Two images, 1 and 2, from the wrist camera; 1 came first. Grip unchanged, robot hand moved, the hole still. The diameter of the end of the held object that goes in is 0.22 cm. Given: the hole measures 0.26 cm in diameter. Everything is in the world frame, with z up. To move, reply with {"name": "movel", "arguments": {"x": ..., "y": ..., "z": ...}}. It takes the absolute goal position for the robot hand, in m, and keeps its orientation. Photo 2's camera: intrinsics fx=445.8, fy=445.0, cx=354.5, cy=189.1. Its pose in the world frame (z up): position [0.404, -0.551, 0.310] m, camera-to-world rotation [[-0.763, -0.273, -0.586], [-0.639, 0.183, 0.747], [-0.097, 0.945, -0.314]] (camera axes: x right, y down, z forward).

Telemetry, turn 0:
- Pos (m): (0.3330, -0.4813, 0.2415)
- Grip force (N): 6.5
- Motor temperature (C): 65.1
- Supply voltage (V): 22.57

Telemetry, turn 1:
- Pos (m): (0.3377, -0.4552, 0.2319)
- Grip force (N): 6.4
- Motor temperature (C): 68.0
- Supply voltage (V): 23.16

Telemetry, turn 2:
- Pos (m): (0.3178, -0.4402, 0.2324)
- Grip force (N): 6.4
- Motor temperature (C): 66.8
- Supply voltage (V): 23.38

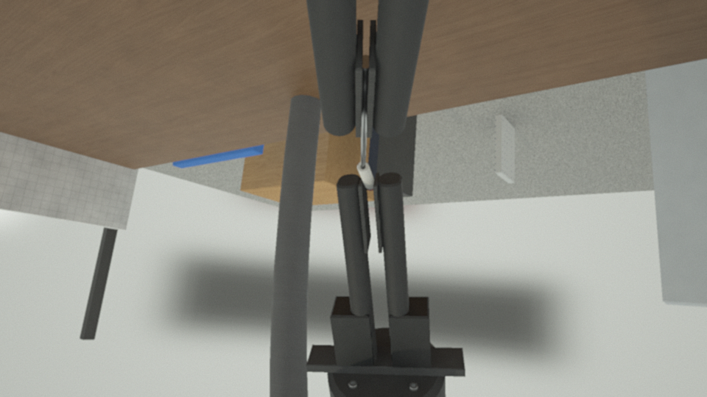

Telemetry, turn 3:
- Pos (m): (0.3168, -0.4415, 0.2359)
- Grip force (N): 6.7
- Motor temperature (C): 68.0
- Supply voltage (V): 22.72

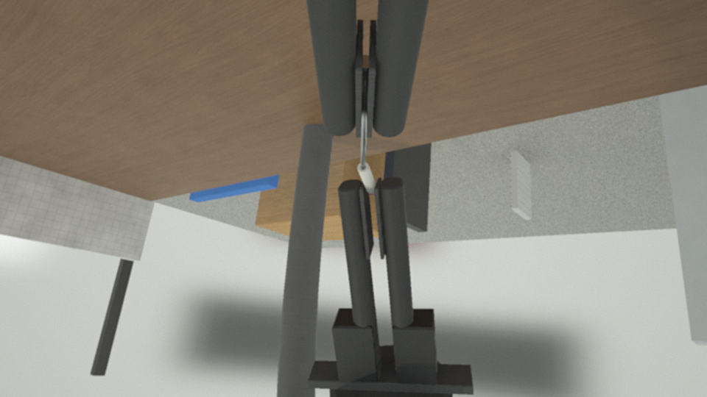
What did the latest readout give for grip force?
6.7 N
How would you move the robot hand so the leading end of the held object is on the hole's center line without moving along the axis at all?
{"name": "movel", "arguments": {"x": 0.3171, "y": -0.4411, "z": 0.2352}}
